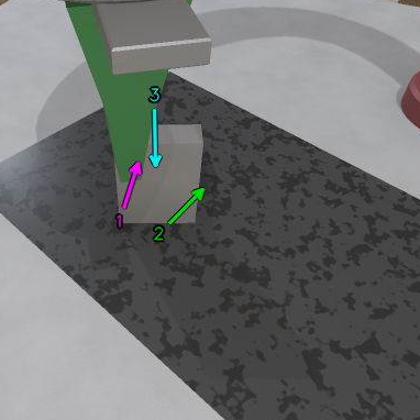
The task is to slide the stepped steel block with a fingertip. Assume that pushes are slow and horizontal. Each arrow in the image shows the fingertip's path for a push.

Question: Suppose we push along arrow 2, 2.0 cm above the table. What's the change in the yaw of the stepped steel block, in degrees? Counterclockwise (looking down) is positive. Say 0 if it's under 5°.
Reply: 34
